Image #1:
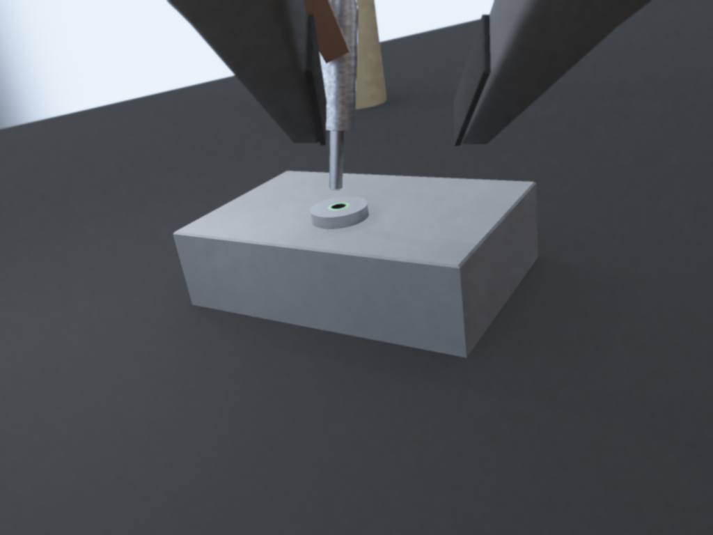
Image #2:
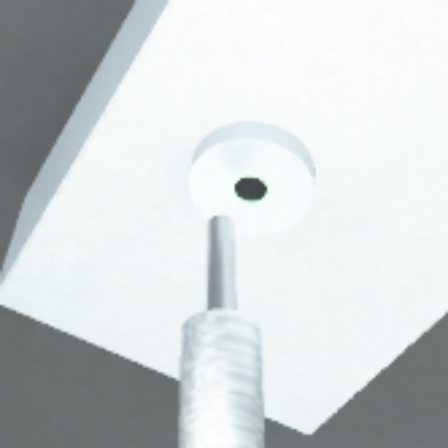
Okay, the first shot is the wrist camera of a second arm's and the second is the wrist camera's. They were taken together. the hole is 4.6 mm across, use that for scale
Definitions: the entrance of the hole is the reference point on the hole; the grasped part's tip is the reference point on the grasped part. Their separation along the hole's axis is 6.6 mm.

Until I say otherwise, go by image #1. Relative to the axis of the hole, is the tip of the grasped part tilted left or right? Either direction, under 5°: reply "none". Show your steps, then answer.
Tip at (335, 189)
50 mm back along its center line: (339, 8)
If it were straight, that would be at (307, 10)
The difference has a component of 32.1 px right
At about 3.74 px/mm, that's 32.1 / 3.74 = 8.6 mm
Its back end leans asin(8.6 / 50) = 10° that way, so its tip points left
Answer: left

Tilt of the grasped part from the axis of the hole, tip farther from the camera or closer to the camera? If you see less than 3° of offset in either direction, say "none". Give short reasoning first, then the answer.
If it were straight, the grasped part would be seen about 72° from end-on
It's seen about 77° from end-on
Its back end leans 77 - 72 = 5° farther from the camera, so its tip points closer to the camera
Answer: closer

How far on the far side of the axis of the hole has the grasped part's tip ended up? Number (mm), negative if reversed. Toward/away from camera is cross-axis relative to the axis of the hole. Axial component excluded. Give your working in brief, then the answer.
Image #1: tip at (335, 189), hole at (338, 206)
Image #2: tip at (221, 220), hole at (250, 189)
Let g be the gap along the axis, d the offset away from image #1's camera, and s the offset to the right in image #1
s ≈ -0.1 mm
In image #1 it looks 5.1 mm out along the axis: 0.94 g + 0.33 d = 5.1
In image #2 it looks -3.4 mm across the axis (right is positive): 0.98 d + 0.18 s = -3.4
Solving: g = 6.6 mm, d = -3.5 mm
Answer: -3.5
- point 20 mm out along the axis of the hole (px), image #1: (328, 142)
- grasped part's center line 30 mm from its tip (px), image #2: (221, 414)
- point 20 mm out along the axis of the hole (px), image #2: (238, 291)
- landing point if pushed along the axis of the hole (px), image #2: (226, 189)
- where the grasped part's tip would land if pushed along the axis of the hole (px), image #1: (338, 210)

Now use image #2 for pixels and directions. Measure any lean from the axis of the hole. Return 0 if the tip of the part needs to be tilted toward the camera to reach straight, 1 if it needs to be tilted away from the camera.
1

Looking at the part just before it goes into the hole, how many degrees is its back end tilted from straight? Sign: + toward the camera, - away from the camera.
-9°
